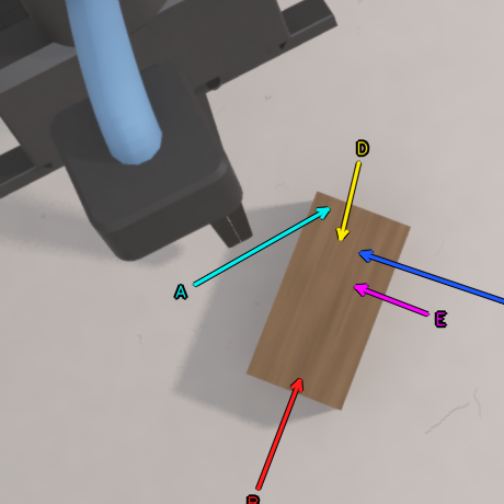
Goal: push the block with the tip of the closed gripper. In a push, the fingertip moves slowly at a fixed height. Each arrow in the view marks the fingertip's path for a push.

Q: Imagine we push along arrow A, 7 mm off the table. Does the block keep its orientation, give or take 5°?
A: No.
